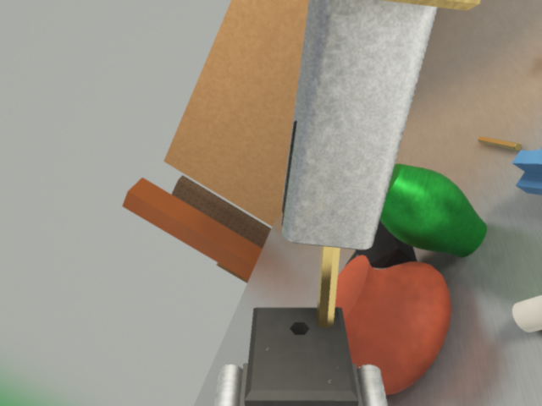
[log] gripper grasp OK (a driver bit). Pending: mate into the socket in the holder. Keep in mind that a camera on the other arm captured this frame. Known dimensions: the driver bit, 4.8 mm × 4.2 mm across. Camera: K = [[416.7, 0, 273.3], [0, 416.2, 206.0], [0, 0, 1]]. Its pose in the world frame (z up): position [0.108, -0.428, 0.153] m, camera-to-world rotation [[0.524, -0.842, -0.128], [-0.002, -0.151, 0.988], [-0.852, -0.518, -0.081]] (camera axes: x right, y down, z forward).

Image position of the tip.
(324, 323)

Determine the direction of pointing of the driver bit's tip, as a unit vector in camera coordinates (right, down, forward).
[0.01, 0.87, 0.50]

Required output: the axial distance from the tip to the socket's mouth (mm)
0.2

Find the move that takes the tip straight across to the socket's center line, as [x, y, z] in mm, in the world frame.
[-4.3, -1.5, 5.6]

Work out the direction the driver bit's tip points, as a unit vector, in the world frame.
[-0.79, 0.36, -0.49]

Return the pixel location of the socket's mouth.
(299, 328)

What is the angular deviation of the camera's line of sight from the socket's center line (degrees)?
46

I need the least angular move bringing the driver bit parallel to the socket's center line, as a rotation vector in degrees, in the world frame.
[-2, -1, 2]

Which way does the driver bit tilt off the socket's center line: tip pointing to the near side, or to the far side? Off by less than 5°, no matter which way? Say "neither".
neither

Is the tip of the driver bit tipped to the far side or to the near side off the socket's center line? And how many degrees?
2° to the far side

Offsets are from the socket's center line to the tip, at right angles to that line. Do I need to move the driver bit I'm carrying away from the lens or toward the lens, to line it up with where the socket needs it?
I need to move it toward the lens.

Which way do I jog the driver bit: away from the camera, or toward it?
toward

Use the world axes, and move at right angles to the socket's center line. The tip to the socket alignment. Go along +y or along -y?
-y

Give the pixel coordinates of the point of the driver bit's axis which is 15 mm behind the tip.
(327, 280)

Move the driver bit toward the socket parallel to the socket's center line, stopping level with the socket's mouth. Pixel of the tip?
(324, 323)

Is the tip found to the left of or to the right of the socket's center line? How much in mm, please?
6.8 mm right

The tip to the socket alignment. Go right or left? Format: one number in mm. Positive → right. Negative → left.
-6.8

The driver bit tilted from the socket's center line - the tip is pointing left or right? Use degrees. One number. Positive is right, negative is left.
-1

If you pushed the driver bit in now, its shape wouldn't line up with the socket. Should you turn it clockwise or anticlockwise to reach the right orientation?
Turn it anticlockwise.

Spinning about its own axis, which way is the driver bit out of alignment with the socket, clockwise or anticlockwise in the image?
It's out clockwise.
